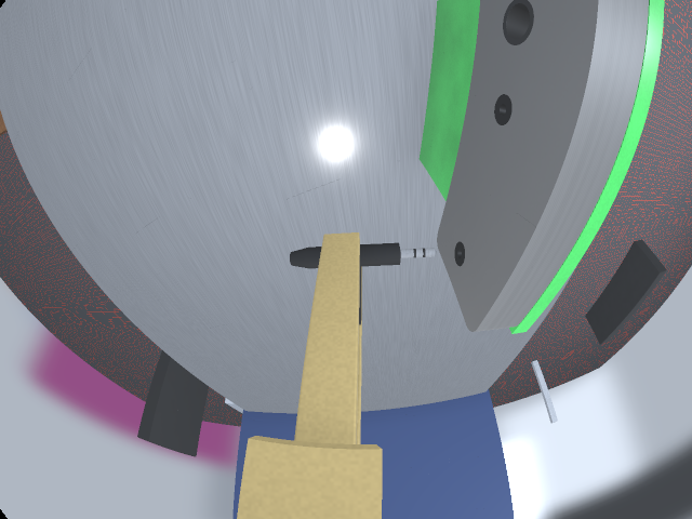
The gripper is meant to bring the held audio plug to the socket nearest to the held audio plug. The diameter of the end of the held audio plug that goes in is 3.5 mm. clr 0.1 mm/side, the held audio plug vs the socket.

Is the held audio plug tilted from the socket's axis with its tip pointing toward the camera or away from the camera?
Toward

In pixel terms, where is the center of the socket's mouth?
(459, 253)

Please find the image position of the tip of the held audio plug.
(435, 252)

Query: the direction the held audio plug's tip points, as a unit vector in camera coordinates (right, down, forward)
[1.00, -0.04, -0.09]

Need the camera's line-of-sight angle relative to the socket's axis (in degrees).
64 degrees

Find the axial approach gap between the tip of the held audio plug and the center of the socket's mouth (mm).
10.5 mm

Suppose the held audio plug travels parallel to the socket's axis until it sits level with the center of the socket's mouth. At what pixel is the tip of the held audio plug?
(459, 252)
